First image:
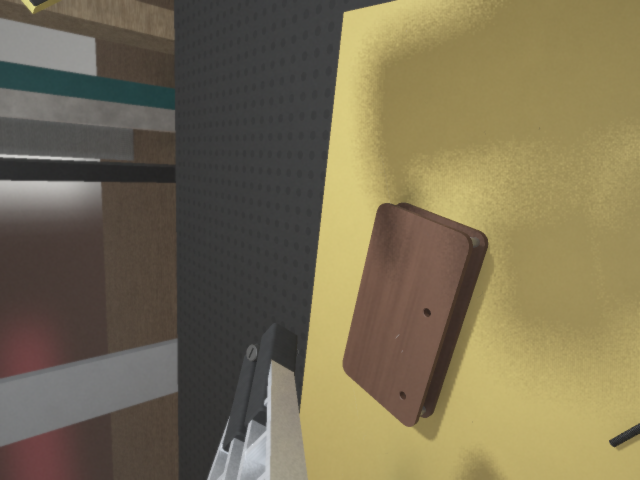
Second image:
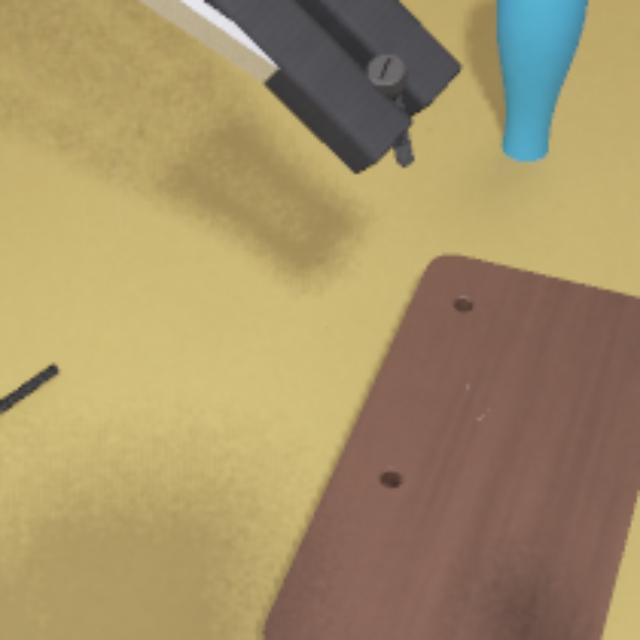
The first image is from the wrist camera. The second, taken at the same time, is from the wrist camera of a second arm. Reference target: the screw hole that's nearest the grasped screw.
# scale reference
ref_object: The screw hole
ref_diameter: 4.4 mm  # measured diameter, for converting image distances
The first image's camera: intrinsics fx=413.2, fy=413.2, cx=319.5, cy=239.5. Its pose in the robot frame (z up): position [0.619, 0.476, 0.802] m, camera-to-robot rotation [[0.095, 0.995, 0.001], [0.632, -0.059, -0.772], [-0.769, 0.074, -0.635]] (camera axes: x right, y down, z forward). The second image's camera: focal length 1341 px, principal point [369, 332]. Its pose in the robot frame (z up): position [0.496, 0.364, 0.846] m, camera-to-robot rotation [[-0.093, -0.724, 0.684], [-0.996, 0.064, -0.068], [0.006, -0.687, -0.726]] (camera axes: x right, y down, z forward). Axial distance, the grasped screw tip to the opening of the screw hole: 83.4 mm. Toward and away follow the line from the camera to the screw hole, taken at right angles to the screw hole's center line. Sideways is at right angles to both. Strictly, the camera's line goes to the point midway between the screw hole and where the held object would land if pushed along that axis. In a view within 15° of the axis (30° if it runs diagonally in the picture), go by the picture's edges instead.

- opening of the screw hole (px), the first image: [426, 312]
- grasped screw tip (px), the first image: [296, 352]
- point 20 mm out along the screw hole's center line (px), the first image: [402, 320]
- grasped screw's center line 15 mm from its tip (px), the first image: [268, 352]
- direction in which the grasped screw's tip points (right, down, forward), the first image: [0.64, 0.20, 0.74]
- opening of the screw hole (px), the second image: [391, 478]
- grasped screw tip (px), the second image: [405, 159]
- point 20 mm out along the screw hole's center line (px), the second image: [393, 415]
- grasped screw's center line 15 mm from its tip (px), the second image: [393, 103]
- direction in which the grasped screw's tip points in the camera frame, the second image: [0.14, 0.45, 0.88]
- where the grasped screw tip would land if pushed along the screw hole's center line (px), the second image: [395, 477]
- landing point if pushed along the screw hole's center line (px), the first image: [425, 313]

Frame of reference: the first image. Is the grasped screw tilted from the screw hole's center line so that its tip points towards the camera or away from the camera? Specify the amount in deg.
15° away

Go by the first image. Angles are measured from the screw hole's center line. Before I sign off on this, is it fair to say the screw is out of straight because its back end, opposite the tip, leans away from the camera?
No

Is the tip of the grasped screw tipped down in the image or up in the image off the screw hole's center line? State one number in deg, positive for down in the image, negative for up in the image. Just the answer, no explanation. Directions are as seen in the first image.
11

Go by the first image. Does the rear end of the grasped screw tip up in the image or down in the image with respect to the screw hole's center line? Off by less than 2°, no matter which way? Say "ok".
up
